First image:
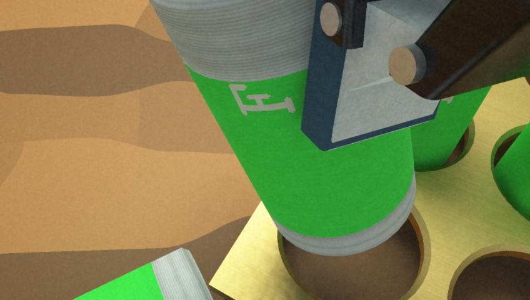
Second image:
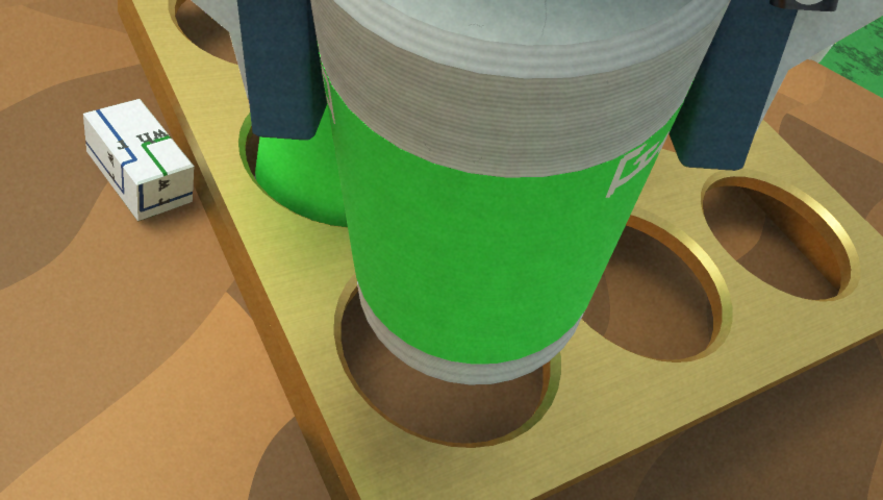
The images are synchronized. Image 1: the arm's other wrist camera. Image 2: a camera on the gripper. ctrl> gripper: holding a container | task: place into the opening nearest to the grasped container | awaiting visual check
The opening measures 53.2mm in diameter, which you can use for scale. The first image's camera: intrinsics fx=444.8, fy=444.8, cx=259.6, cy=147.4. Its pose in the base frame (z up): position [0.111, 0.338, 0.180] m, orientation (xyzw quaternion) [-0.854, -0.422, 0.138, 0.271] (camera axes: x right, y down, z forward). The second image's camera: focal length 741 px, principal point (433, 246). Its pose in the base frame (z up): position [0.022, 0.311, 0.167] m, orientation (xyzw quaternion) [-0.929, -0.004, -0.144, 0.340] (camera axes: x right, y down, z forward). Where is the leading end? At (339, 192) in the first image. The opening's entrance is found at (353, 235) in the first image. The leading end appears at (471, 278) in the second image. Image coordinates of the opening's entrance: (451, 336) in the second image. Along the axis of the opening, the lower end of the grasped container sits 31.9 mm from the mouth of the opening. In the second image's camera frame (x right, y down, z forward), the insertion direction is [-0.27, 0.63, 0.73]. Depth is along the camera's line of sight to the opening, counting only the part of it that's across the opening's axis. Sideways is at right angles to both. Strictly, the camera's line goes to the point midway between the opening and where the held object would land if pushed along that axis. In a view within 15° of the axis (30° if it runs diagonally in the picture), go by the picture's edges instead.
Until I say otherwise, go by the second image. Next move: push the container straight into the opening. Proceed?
No. Tilt the container's upper end 9° right and 17° away from the camera, pivoting on its leading end. Move the container 9.2 mm away from the camera. Then push it straight in.
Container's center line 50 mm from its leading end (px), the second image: (493, 121)
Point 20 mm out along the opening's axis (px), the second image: (476, 287)
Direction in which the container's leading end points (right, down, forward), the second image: [-0.02, 0.49, 0.87]
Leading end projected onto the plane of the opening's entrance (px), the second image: (429, 360)
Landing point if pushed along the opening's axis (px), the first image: (328, 234)

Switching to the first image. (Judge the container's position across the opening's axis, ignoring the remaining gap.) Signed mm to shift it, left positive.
-8.8 mm
